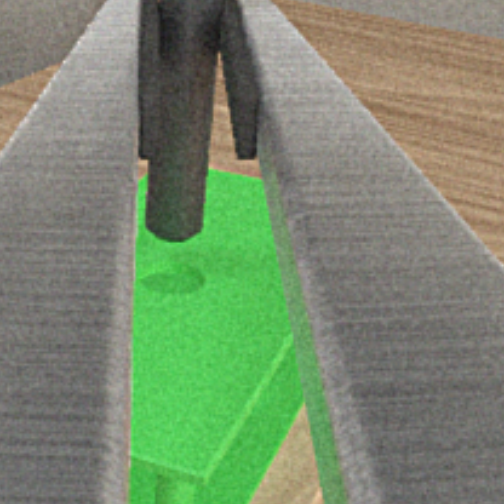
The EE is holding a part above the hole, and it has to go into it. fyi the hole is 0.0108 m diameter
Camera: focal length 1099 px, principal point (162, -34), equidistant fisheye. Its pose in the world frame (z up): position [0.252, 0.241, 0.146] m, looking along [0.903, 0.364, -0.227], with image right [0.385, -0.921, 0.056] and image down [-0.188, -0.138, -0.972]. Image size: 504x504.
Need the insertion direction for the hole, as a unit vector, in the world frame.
[0.00, 0.00, -1.00]

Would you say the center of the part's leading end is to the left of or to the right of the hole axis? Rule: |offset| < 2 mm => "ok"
ok

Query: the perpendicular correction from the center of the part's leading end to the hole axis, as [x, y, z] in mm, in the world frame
[-5.8, -2.5, 0.0]

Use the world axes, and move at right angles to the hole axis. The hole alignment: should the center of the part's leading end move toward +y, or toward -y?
-y

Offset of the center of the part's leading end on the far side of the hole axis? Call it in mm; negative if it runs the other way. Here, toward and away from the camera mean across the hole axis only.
6.3

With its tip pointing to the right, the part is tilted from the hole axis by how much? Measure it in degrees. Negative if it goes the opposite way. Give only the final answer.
-0.7

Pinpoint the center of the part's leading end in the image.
(172, 234)

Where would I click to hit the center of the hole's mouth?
(171, 278)

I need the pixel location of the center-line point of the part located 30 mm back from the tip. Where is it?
(186, 58)

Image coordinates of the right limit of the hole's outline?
(205, 280)

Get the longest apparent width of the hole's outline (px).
68 px

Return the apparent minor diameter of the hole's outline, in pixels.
33 px

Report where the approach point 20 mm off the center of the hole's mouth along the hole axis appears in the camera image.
(179, 163)

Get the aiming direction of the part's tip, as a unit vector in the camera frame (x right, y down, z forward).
[-0.07, 0.98, 0.21]

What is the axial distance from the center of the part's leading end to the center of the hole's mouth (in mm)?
4.7 mm

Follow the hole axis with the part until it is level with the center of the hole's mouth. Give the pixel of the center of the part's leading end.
(171, 259)
